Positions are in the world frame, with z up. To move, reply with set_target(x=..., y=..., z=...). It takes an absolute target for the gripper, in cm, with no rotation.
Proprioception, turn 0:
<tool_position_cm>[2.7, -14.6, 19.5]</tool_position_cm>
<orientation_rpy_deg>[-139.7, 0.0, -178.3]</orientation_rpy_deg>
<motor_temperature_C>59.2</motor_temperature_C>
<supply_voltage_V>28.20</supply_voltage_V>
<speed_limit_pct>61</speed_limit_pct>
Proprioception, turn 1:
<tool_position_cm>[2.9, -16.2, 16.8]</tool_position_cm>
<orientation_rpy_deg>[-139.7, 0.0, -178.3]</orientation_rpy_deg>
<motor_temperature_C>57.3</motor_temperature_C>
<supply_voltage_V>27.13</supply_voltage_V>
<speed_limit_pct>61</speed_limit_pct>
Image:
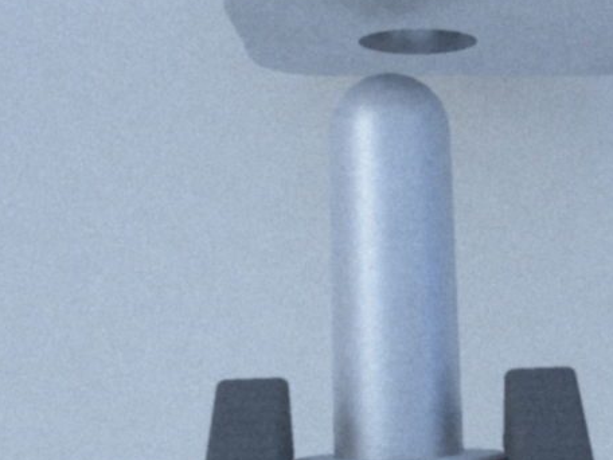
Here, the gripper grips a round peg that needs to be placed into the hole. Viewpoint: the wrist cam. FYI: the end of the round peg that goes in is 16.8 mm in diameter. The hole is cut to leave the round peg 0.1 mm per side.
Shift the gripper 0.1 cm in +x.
set_target(x=3.0, y=-16.2, z=16.8)
